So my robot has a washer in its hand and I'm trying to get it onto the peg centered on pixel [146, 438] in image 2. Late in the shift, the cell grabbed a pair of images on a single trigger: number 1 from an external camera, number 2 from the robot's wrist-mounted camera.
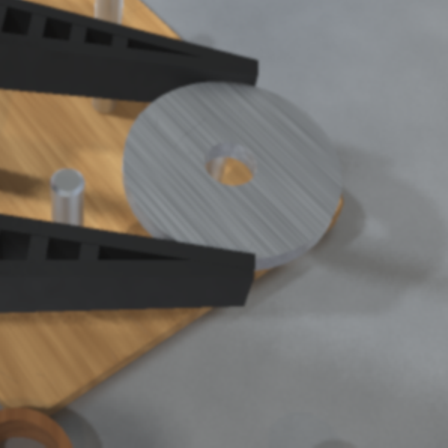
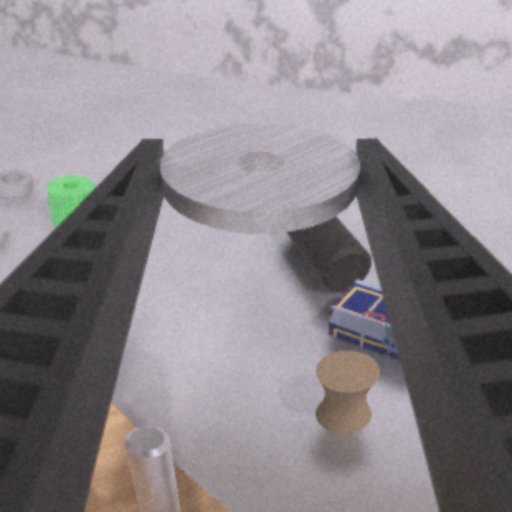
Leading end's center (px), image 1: (226, 177)
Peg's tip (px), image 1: (67, 180)
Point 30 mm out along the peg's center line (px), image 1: (67, 102)
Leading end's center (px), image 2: (260, 182)
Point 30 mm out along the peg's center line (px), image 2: (129, 323)
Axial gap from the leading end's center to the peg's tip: 39.6 mm
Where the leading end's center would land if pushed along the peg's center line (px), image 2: (260, 333)
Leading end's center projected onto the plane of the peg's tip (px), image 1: (201, 277)

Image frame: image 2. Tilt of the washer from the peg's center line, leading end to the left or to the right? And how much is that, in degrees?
0.0 degrees

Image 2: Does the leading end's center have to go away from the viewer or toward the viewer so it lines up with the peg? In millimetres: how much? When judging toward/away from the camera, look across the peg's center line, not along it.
29.9 mm toward

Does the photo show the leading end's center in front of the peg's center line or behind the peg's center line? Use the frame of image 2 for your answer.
Behind
